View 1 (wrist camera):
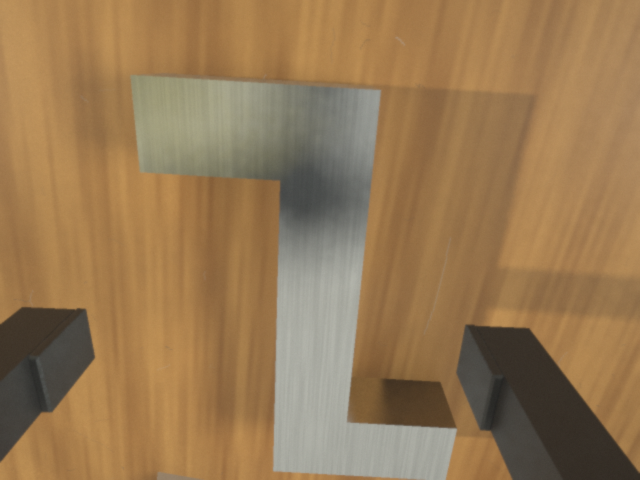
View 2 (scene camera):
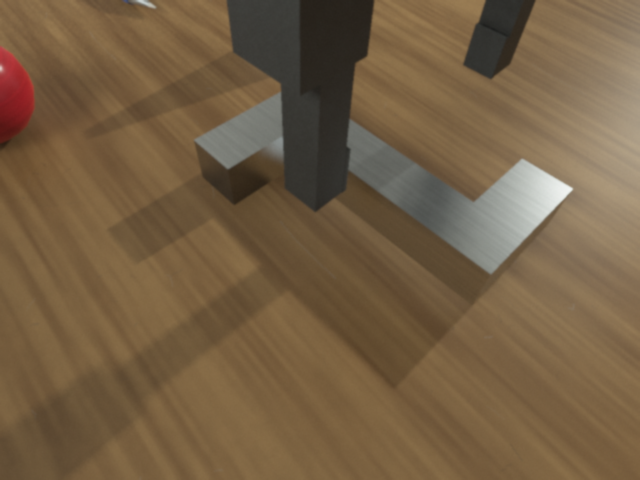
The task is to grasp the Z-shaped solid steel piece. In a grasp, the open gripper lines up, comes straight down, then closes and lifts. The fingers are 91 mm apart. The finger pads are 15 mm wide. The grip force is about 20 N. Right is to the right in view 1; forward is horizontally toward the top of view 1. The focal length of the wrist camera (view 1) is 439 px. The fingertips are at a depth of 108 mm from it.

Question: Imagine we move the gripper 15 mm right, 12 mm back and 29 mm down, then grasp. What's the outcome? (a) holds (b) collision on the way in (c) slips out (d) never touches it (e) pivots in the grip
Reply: a

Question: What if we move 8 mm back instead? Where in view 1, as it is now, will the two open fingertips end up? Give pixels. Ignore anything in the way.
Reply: [97, 359] and [456, 374]

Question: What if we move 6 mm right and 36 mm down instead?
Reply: [164, 269] and [445, 280]
